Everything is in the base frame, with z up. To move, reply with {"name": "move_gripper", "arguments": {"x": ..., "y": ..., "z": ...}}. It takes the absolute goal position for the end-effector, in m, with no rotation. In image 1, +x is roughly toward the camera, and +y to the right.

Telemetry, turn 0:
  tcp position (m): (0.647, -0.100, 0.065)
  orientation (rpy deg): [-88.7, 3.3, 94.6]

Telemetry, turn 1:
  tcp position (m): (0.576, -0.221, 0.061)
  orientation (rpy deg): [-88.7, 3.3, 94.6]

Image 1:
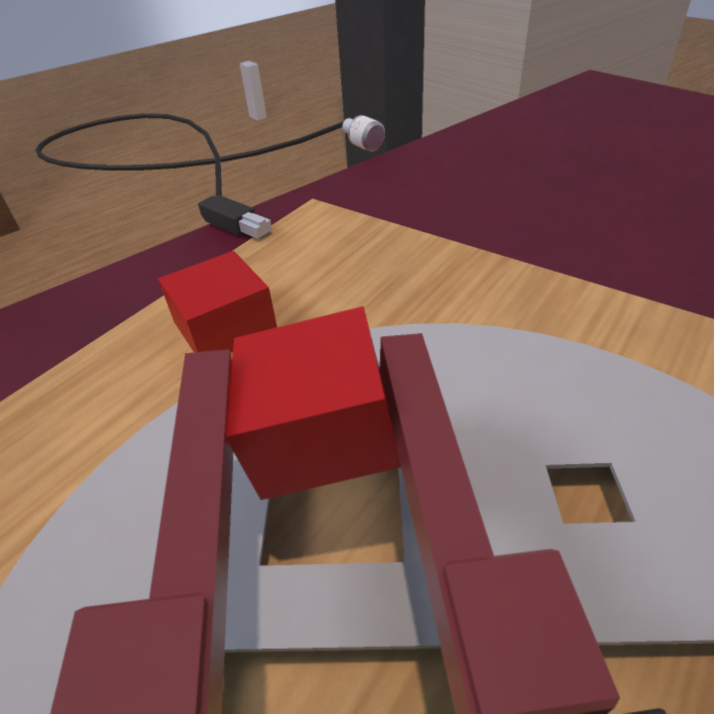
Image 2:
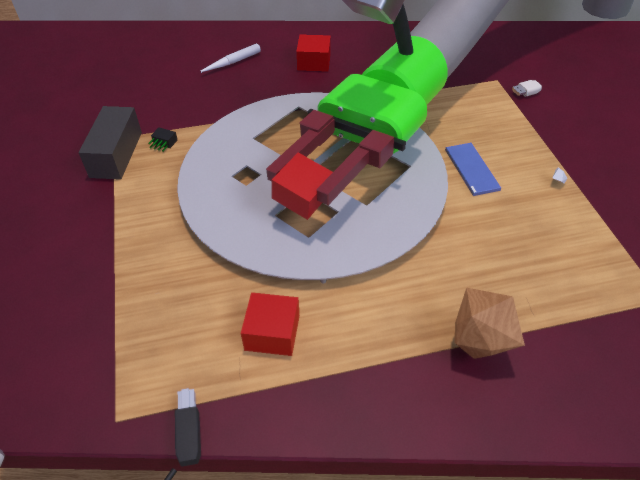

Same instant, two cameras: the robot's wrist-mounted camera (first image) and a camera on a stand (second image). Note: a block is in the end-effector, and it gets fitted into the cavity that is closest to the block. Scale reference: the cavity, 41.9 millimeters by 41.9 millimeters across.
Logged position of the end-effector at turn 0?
(0.647, -0.100, 0.065)
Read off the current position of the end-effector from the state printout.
(0.576, -0.221, 0.061)
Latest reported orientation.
[-88.7, 3.3, 94.6]
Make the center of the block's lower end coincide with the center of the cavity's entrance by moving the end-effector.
{"name": "move_gripper", "arguments": {"x": 0.581, "y": -0.221, "z": 0.033}}
